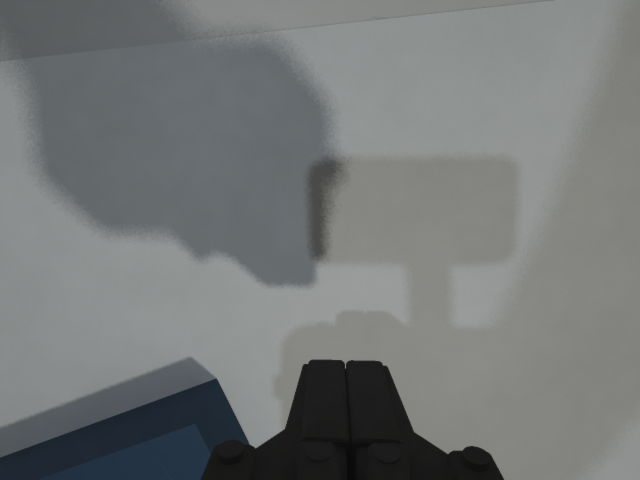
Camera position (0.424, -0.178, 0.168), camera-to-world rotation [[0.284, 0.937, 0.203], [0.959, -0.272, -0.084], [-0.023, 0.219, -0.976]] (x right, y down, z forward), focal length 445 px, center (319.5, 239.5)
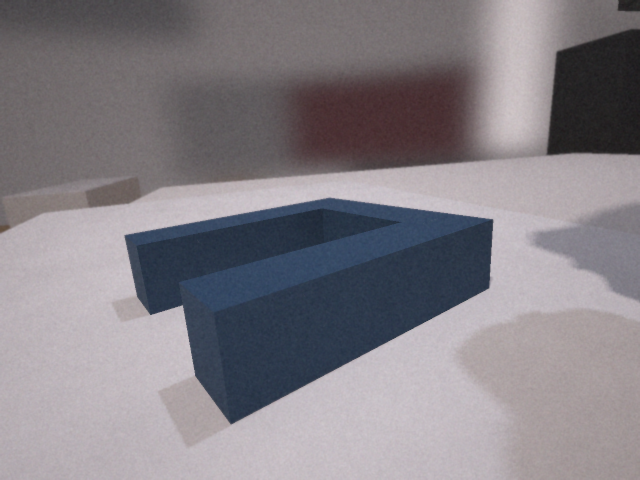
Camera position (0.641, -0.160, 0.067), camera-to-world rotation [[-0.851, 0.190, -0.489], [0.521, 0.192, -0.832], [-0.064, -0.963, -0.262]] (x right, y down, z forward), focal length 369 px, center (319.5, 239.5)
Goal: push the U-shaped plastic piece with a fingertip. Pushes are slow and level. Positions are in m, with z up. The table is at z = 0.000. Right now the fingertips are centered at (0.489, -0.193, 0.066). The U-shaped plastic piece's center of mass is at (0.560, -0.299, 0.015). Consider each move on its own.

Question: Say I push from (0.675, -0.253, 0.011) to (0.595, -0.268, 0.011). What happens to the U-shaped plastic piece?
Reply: It slides, and turns counterclockwise by about 15° (seen from above).

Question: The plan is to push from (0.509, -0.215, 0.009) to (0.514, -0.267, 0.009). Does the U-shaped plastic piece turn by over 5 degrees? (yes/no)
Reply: yes

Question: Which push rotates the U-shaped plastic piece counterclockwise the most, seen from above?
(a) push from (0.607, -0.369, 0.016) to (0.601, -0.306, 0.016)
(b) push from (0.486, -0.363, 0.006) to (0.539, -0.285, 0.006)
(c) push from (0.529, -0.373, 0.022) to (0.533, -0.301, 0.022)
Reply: (a)

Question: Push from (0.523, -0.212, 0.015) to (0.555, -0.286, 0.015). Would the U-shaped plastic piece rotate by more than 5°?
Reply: No

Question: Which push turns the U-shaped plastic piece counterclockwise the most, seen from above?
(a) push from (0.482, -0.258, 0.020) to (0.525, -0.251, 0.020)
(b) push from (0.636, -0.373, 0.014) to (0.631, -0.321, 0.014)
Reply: (b)
